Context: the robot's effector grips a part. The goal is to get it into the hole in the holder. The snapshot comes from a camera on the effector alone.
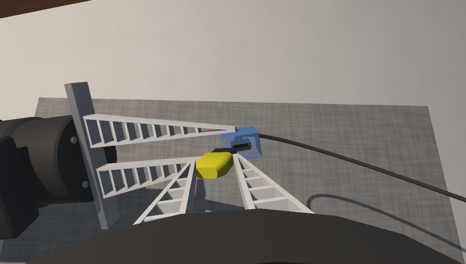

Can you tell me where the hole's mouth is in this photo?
(241, 147)

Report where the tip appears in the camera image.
(226, 151)

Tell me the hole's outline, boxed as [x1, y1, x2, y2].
[231, 142, 252, 153]

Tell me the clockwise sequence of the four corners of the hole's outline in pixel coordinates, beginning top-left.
(231, 145), (251, 142), (252, 150), (232, 153)

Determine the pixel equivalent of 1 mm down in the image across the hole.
1.5

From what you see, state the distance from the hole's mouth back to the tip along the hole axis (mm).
25 mm

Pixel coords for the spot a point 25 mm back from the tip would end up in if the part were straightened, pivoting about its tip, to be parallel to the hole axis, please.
(228, 165)

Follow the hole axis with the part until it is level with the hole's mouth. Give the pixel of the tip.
(223, 141)

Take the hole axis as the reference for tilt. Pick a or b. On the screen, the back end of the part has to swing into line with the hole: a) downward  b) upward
b

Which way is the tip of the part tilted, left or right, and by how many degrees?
Right, 21 degrees

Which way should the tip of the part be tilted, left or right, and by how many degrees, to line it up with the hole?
Left, 21 degrees

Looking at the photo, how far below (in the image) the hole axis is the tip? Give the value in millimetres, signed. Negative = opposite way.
-4
